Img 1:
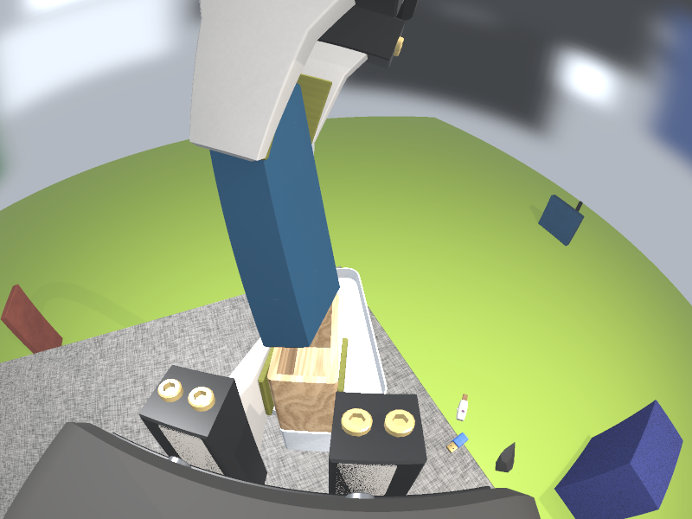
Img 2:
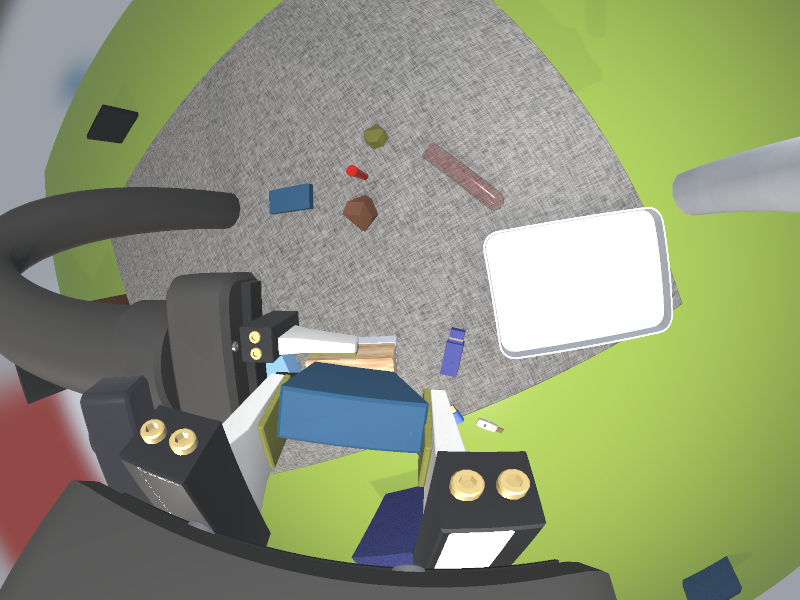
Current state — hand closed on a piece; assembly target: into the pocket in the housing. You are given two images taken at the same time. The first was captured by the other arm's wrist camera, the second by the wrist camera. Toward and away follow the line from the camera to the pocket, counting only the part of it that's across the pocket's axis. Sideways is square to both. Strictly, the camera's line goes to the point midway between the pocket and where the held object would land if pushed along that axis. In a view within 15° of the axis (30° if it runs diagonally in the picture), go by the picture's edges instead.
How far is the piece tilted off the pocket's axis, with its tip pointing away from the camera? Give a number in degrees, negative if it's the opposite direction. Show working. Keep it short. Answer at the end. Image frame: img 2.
If it were straight, the piece would be seen about 24° from end-on
It's seen about 8° from end-on
Its back end leans 24 - 8 = 16° towards the camera, so its tip points away from the camera
Final answer: 16
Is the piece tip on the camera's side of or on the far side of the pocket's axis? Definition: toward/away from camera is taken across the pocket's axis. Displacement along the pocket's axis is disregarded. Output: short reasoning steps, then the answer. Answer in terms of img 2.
Img 2: tip at [352, 380], pocket at [349, 378]
Img 1: tip at [307, 315], pocket at [308, 329]
Let g be the gap along the axis, d the offset away from img 2's camera, and s the offset to the right in img 2
s ≈ 1.8 mm
In img 2 it looks 0.4 mm out along the axis: 0.4 g + 0.92 d - 0.01 s = 0.4
In img 1 it looks 4.8 mm out along the axis: 0.75 g - 0.39 d + 0.54 s = 4.8
Solving: g = 4.4 mm, d = -1.4 mm
Final answer: camera's side
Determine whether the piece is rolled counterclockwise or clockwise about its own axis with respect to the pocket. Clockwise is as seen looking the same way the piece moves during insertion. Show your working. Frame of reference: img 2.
Across its tip, its midline runs from [315, 375] to [390, 385]
Matched to the pocket, that would run from [315, 383] to [390, 378]
So it's rolled about 11° clockwise
Final answer: clockwise
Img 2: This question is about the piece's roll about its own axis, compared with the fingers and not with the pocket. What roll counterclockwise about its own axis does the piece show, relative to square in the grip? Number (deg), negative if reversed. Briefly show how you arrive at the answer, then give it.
Across its tip, its midline runs from [315, 375] to [390, 385]
Square in the fingers, that would run from [315, 377] to [390, 383]
So it's rolled about 3° clockwise
Final answer: -3
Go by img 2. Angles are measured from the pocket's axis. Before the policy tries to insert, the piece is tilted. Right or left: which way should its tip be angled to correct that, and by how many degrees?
Right, 3 degrees
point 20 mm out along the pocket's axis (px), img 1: [306, 278]
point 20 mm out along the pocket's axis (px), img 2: [342, 394]
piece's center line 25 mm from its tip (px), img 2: [352, 389]
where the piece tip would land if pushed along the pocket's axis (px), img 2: [354, 377]
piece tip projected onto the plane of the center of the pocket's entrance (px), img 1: [308, 325]
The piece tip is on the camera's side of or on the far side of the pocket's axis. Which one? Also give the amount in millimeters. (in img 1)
2.3 mm to the far side
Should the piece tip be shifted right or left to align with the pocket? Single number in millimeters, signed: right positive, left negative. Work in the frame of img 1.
0.0
